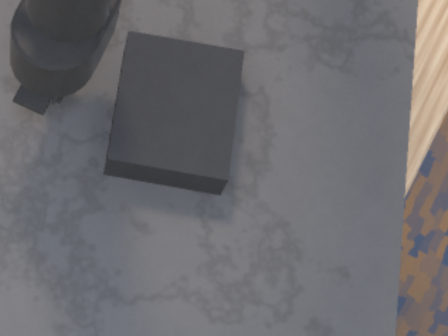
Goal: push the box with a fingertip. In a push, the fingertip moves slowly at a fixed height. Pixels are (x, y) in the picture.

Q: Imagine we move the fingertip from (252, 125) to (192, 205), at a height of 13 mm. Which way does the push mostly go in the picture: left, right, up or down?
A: down

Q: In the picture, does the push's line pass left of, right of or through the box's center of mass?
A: Right of it

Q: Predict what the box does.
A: It slides, and turns clockwise by about 15° (seen from above).
